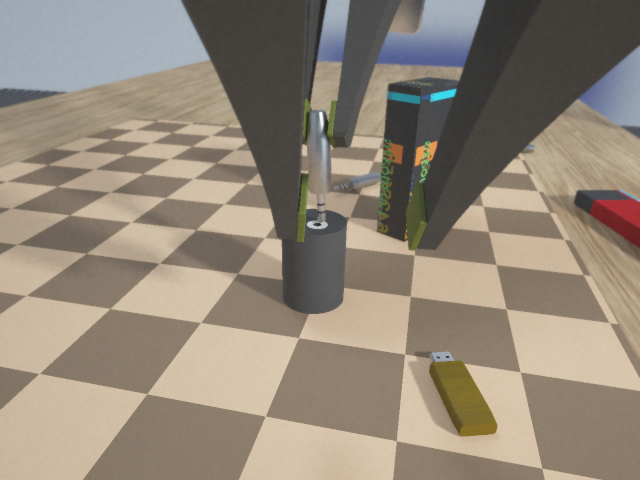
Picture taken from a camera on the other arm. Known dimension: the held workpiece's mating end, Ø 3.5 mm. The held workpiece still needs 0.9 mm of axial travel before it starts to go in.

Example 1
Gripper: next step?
Swing the held workpiece's tail end 3° to the right, pivoting on its tip. Move the held workpiece 2 mm to the left and 1 mm nearer to the camera. Then slide it straight in.

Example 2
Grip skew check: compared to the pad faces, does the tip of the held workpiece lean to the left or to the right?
Right

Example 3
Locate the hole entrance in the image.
[317, 224]

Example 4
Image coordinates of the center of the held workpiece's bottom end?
[321, 221]

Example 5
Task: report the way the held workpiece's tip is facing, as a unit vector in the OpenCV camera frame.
[0.04, 0.90, 0.42]

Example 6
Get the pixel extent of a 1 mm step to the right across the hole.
2.3

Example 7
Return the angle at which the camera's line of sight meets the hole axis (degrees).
66°

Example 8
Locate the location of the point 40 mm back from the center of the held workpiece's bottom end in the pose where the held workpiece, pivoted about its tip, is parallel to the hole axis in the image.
[323, 128]

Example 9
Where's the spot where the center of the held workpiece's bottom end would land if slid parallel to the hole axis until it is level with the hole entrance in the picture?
[321, 223]
